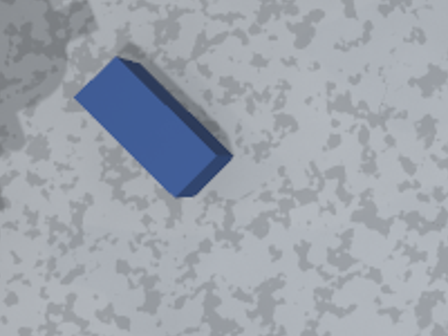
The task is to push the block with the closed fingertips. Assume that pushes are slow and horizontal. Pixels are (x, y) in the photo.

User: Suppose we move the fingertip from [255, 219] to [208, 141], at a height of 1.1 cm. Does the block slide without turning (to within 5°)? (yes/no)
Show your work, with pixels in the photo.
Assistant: In the photo, it goes mostly up.
The center of mass is at [156, 127].
The push's line passes right of the center of mass.
Pushing up, right of the center of mass, turns it counterclockwise.
Answer: no
